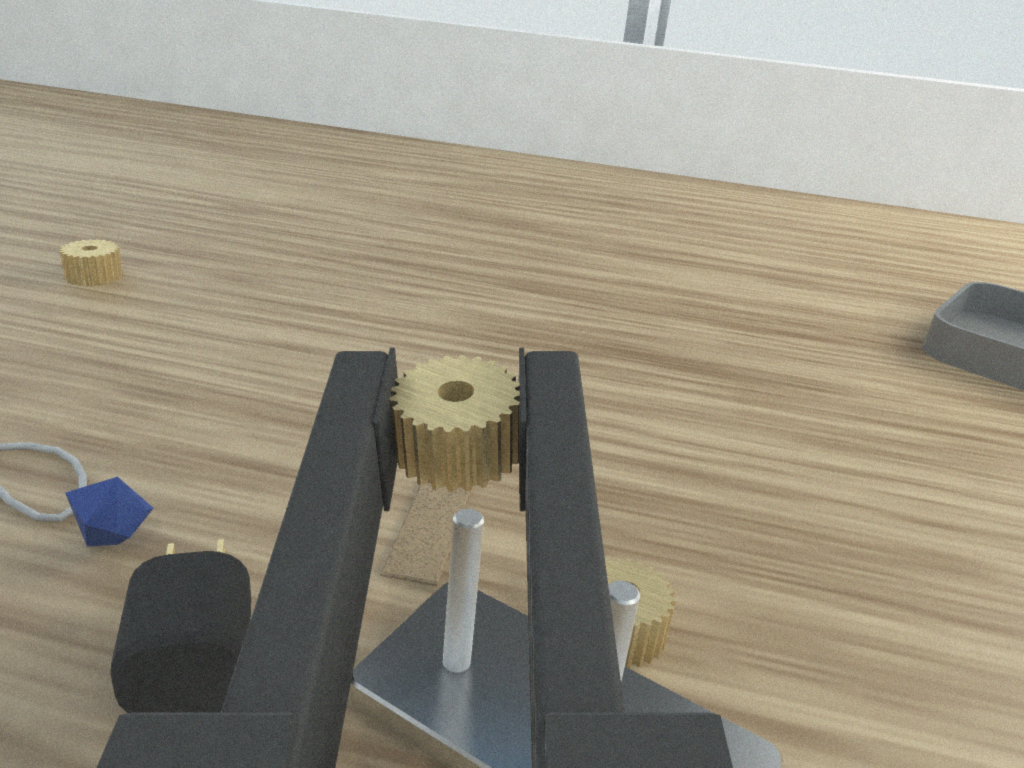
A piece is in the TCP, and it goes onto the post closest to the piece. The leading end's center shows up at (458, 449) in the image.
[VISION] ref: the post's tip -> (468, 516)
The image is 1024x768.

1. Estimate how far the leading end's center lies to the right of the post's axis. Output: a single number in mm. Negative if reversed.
-3
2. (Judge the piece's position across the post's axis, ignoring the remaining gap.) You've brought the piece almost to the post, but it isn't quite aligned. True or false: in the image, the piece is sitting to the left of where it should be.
True
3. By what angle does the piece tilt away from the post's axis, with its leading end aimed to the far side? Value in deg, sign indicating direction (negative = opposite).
+7
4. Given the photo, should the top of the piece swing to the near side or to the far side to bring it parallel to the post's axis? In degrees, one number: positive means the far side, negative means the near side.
+7
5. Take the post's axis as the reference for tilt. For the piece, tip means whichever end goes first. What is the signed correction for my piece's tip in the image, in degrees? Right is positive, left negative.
-5°
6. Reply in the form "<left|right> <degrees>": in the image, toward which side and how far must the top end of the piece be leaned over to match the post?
right 5
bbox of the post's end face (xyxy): [455, 508, 481, 525]
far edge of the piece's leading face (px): (461, 415)
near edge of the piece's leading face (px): (455, 487)
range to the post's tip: 18.4 cm
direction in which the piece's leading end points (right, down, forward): [0.00, 0.82, 0.57]
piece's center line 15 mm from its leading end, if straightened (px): (463, 387)
